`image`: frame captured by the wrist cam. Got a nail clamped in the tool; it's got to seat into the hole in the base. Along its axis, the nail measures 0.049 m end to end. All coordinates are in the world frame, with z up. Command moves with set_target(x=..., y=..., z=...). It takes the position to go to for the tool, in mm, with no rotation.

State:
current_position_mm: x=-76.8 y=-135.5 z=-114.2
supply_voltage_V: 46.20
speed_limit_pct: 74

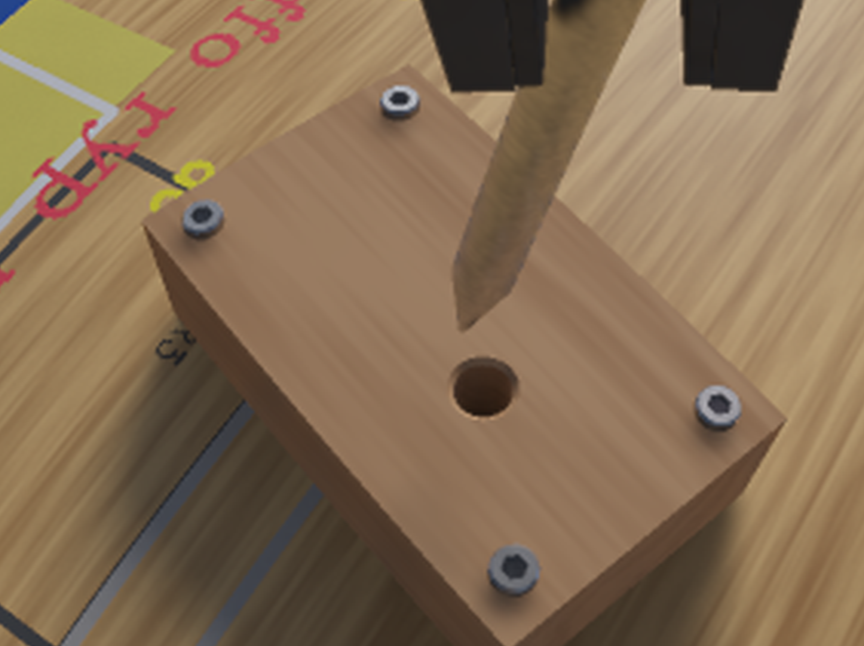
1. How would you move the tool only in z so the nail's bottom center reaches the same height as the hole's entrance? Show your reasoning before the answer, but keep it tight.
Now at x=-76.8 y=-135.5 z=-114.2
Move by x=0.0 y=0.0 z=-9.3
x: -76.8 + 0.0 = -76.8
y: -135.5 + 0.0 = -135.5
z: -114.2 - 9.3 = -123.5
Answer: set_target(x=-76.8, y=-135.5, z=-123.5)
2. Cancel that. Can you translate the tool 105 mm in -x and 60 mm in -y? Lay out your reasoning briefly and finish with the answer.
Now at x=-76.8 y=-135.5 z=-114.2
Move by x=-105.0 y=-60.0 z=0.0
x: -76.8 - 105.0 = -181.8
y: -135.5 - 60.0 = -195.5
z: -114.2 + 0.0 = -114.2
Answer: set_target(x=-181.8, y=-195.5, z=-114.2)
